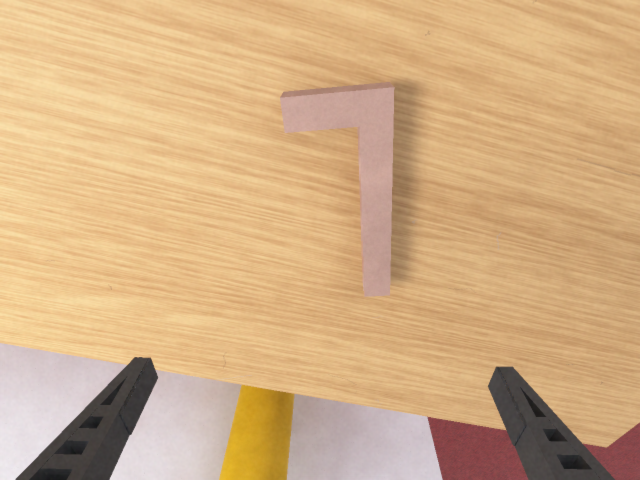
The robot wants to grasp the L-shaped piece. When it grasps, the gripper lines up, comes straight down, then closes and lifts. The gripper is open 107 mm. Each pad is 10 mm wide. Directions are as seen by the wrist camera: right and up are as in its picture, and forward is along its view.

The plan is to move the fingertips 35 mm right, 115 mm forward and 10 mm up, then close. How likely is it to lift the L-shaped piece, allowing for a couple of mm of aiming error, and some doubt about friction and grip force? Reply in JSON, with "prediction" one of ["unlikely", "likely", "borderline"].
{"prediction": "likely"}

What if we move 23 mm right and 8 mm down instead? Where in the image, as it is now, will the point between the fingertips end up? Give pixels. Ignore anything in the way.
(393, 397)

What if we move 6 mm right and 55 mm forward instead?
(334, 328)

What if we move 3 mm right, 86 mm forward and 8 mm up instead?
(326, 300)
